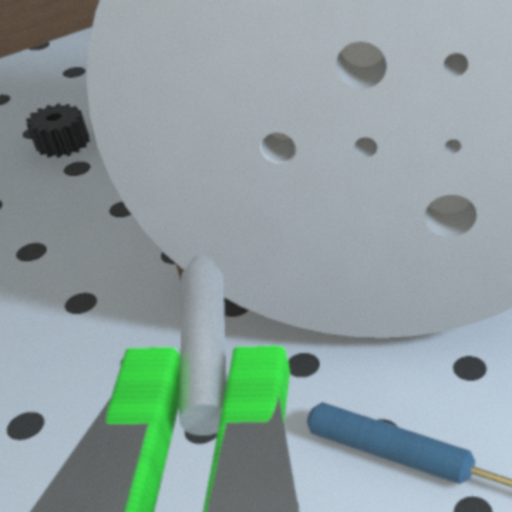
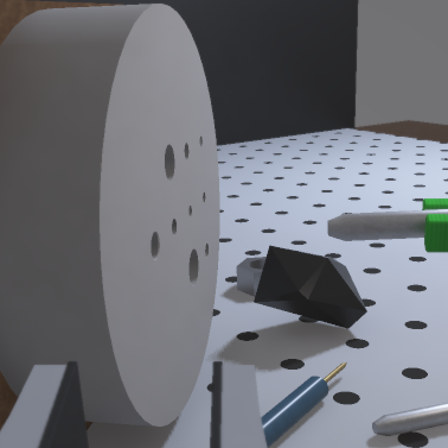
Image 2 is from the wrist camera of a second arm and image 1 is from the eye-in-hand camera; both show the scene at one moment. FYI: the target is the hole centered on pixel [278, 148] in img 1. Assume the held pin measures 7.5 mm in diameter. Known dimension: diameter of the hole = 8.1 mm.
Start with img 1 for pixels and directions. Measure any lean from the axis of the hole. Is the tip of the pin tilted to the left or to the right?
The tip is tilted to the left.

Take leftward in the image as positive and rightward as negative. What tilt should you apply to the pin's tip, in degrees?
-9°

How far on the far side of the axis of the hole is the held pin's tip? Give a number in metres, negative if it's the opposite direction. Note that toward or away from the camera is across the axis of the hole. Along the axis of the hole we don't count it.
-0.0057

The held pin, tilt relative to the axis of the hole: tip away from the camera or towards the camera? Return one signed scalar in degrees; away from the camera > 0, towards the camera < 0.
4

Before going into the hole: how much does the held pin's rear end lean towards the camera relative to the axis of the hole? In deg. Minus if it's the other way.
4

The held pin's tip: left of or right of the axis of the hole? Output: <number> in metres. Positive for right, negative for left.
-0.0105
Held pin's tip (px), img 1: [202, 263]
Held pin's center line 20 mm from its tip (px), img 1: [202, 336]
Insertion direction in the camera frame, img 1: [-0.02, -0.72, 0.69]
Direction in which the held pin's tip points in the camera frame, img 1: [-0.19, -0.70, 0.69]
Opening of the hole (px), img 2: [155, 245]
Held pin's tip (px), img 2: [328, 228]
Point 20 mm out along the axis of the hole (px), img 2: [219, 247]
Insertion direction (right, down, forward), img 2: [-0.98, -0.04, 0.20]
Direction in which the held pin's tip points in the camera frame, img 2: [-1.00, 0.04, 0.05]
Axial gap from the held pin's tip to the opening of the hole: 0.0525 m
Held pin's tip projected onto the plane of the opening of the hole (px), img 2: [144, 225]
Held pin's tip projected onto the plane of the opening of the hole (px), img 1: [238, 116]
